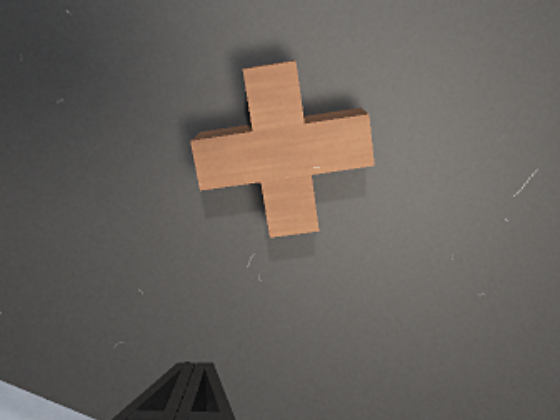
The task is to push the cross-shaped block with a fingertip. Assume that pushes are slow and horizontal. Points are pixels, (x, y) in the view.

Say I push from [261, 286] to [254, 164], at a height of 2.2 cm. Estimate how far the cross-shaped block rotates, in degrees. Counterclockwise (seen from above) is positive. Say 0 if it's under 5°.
-10

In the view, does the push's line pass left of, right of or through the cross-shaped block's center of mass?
Left of it

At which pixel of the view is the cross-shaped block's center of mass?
[282, 147]

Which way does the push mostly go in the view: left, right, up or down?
up
